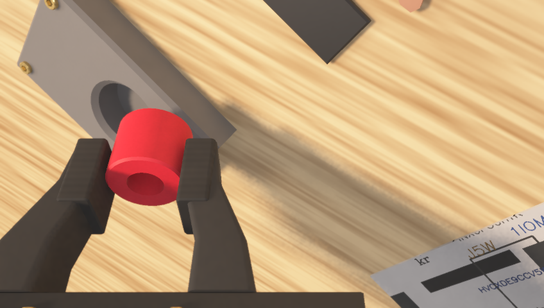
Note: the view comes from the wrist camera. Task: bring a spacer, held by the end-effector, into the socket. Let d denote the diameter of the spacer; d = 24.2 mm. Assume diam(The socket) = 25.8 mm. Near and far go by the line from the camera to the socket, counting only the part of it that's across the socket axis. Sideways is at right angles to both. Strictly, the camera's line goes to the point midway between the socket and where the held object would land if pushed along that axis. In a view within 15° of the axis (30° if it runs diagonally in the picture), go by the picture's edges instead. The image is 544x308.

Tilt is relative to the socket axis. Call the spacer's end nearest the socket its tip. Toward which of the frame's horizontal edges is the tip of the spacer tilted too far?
Toward the top edge
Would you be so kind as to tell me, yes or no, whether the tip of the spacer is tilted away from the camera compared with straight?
Yes
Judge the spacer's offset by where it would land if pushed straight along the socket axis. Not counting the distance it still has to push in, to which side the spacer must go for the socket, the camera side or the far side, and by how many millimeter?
To the far side, 19 mm.
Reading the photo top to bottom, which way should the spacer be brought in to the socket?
Toward the top
